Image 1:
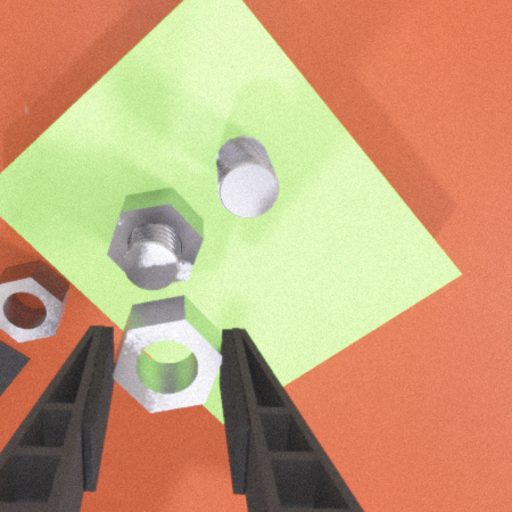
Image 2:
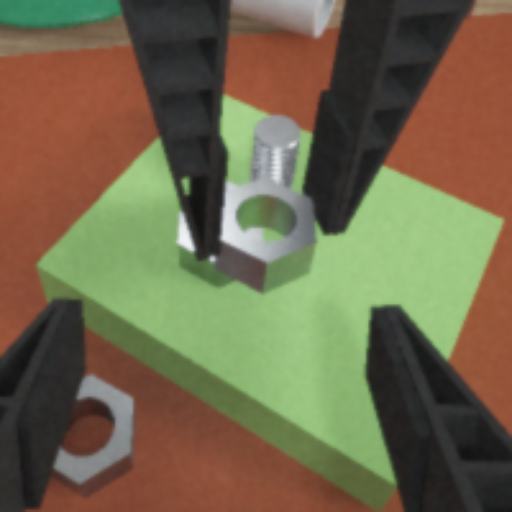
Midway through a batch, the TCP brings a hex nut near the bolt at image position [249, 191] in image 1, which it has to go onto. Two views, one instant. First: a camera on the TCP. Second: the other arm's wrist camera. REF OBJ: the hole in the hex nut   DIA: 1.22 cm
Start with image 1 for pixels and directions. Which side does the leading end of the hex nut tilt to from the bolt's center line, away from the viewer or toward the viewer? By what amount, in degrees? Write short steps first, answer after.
Leading end at x=167, y=338
10 mm back along its center line: x=167, y=367
If it were straight, that would be at x=164, y=370
The difference has a component of 3.2 px toward the viewer
At about 4.14 px/mm, that's 3.2 / 4.14 = 0.8 mm
Its back end leans asin(0.8 / 10) = 5° that way, so its leading end points away from the viewer
Final answer: Away, 5°
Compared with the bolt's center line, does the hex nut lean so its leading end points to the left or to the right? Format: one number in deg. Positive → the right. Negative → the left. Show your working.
Leading end at x=167, y=338
10 mm back along its center line: x=167, y=367
If it were straight, that would be at x=164, y=370
The difference has a component of 2.6 px to the right
At about 5.1 px/mm, that's 2.6 / 5.1 = 0.5 mm
Its back end leans asin(0.5 / 10) = 3° that way, so its leading end points to the left
Final answer: -3
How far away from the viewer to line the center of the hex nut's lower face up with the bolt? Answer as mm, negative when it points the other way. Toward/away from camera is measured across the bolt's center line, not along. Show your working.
Image 1: leading end at x=167, y=338, bolt at x=249, y=191
Image 2: leading end at x=261, y=250, bolt at x=277, y=130
Let g be the gap along the axis, d the offset away from image 1's camera, and s the offset to the right in image 1
s ≈ -16.9 mm
In image 1 it looks 26.8 mm out along the axis: 0.38 g + 0.9 d + 0.2 s = 26.8
In image 2 it looks -24.9 mm out along the axis: 0.7 g - 0.64 d + 0.33 s = -24.9
Solving: g = 2.2 mm, d = 32.6 mm
Final answer: -32.6
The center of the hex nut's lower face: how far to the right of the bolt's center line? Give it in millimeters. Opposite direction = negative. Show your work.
Leading end at x=167, y=338, bolt at x=249, y=191
Gap along the axis ≈ 2.0 mm
Pushed straight on, it lands at x=168, y=332
Its miss has a component of 82.8 px to the left
Scale that way ≈ 4.9 px/mm
Offset = 82.8 / 4.9 = 16.9 mm
Final answer: -16.9
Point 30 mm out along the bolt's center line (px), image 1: x=266, y=270
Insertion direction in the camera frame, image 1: [0.05, -0.37, 0.93]
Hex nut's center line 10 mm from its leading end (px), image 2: x=266, y=217
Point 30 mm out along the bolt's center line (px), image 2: x=290, y=33
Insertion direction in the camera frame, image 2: [-0.04, 0.69, 0.72]
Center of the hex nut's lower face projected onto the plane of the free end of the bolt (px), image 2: x=260, y=255
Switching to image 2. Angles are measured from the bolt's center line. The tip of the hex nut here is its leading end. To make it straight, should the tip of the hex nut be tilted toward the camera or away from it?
The tip should be tilted 5° away from the camera.
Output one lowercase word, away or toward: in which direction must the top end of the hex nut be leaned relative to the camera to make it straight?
toward
